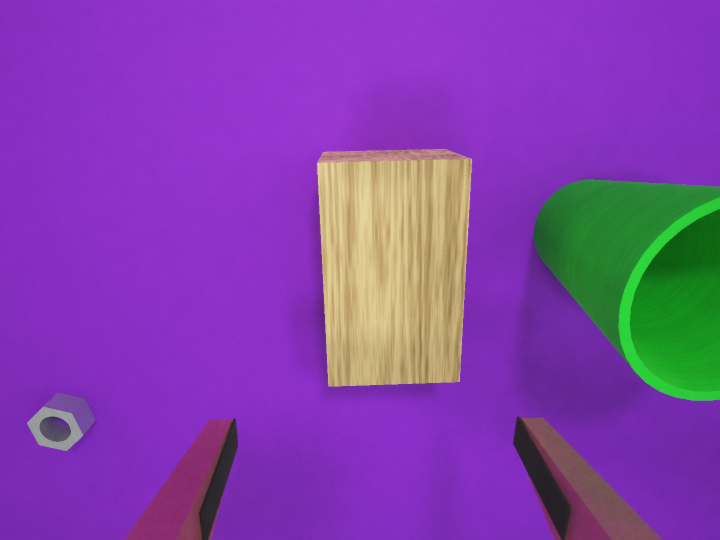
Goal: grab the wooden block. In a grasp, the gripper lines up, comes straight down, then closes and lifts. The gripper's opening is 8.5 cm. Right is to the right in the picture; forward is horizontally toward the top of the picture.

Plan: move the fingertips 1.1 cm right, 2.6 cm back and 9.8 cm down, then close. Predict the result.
It's held firmly, and lifts cleanly.

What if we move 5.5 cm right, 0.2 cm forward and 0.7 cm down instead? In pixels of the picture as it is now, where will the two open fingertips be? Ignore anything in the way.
(413, 410) and (674, 408)

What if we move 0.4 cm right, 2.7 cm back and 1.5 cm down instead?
(263, 468) and (501, 466)

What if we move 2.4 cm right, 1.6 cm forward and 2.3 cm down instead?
(319, 346) and (566, 345)

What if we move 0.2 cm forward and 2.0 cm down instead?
(249, 388) and (495, 387)

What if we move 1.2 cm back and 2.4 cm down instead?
(254, 417) and (488, 415)

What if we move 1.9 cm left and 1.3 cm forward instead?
(169, 397) and (457, 395)

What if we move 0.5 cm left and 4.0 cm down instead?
(246, 365) and (466, 364)
